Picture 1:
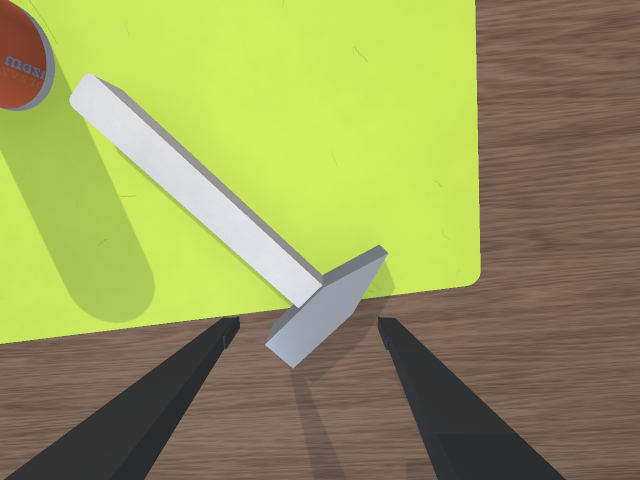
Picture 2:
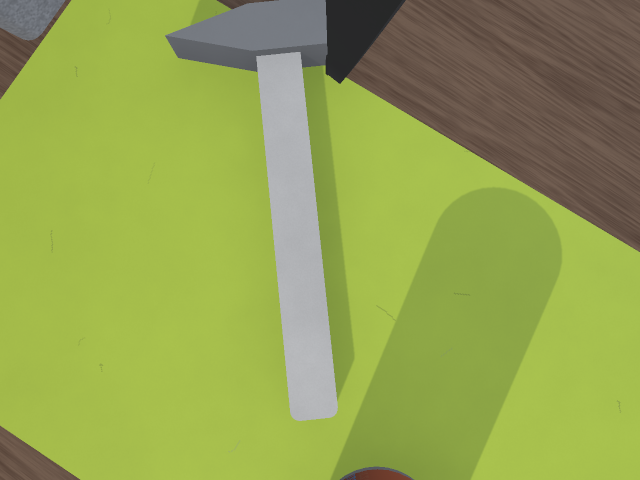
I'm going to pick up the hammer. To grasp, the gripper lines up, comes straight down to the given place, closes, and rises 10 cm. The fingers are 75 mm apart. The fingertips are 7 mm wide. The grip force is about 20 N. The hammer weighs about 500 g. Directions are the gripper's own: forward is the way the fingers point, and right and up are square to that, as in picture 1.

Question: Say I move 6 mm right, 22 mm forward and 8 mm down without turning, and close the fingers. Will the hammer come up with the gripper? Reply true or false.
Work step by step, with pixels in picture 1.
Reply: Open fingertips: (261, 315) and (378, 315)
Their height above the table: 33 mm
Way in: clear.
Between the pads: nothing. They close 7 mm short of it.
Answer: false

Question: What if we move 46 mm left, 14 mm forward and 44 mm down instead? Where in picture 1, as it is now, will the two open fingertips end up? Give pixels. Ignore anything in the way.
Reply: (182, 372) and (298, 373)

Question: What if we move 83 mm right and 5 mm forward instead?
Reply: (389, 317) and (527, 318)

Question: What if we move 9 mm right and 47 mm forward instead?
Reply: (273, 288) and (375, 288)

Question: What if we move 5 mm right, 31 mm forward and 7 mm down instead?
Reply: (263, 307) and (374, 307)
